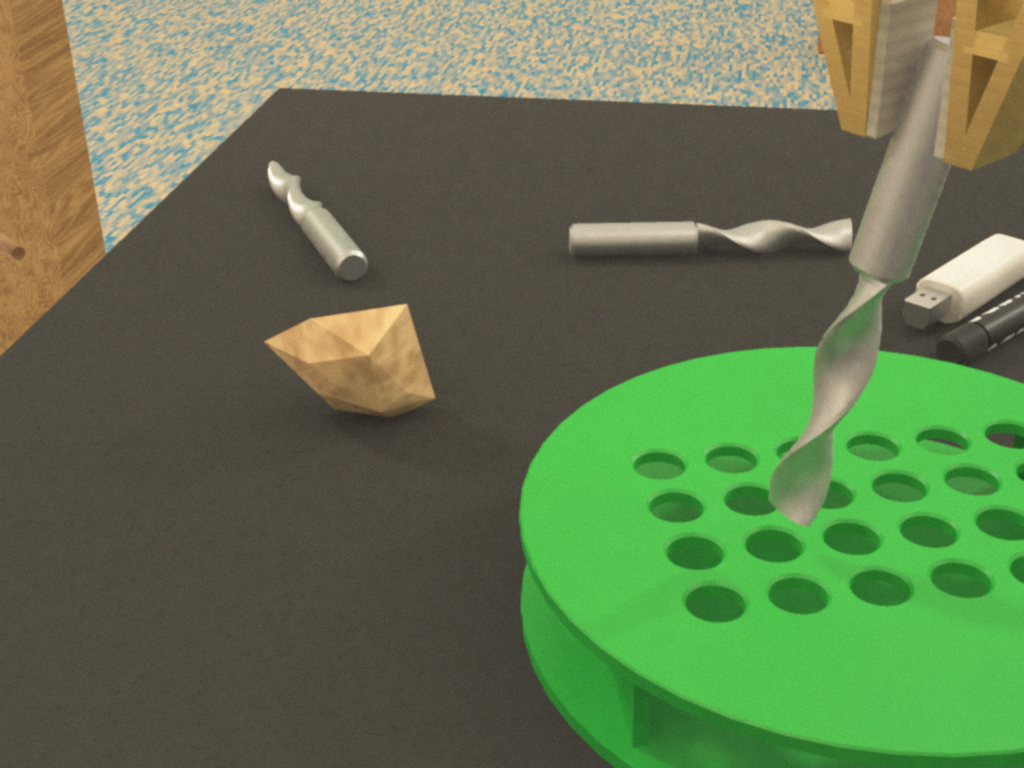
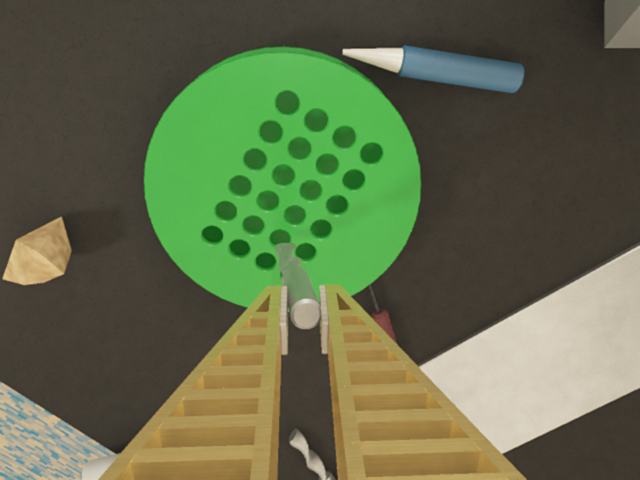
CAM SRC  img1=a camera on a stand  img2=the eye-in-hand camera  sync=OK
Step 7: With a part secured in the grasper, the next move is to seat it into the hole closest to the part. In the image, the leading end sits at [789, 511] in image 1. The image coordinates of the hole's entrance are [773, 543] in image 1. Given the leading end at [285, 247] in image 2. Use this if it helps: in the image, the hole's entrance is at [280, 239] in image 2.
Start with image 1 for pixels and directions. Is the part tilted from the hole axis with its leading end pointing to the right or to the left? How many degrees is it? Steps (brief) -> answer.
Leading end at [789, 511]
50 mm back along its center line: [880, 261]
If it were straight, that would be at [814, 261]
The difference has a component of 67.5 px to the right
At about 6.17 px/mm, that's 67.5 / 6.17 = 10.9 mm
Its tail end leans asin(10.9 / 50) = 13° that way, so its leading end points to the left
=> Left, 13°
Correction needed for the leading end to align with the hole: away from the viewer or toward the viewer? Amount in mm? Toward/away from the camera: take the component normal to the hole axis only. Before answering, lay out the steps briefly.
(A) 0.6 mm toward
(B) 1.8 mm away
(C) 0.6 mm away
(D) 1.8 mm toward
Image 1: leading end at [789, 511], hole at [773, 543]
Image 2: leading end at [285, 247], hole at [280, 239]
Let g be the gap along the axis, d the offset away from image 1's camera, and s the offset to the right in image 1
s ≈ 2.3 mm
In image 1 it looks 6.1 mm out along the axis: 0.81 g + 0.58 d = 6.1
In image 2 it looks 3.7 mm out along the axis: 0.45 g - 0.64 d - 0.62 s = 3.7
Solving: g = 8.8 mm, d = -1.8 mm
=> B
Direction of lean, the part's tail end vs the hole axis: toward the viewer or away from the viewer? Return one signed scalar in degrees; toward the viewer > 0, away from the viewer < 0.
-6
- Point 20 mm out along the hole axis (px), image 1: [782, 453]
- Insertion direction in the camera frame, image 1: [0.02, 0.87, 0.49]
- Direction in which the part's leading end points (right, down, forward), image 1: [-0.22, 0.88, 0.43]
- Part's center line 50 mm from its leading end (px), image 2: [295, 279]
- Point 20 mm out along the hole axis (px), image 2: [278, 258]
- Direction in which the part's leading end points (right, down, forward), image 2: [-0.14, -0.24, 0.96]
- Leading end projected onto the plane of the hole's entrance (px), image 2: [285, 239]
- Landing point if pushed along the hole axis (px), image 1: [785, 550]
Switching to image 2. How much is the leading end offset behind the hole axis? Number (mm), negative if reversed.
-0.3
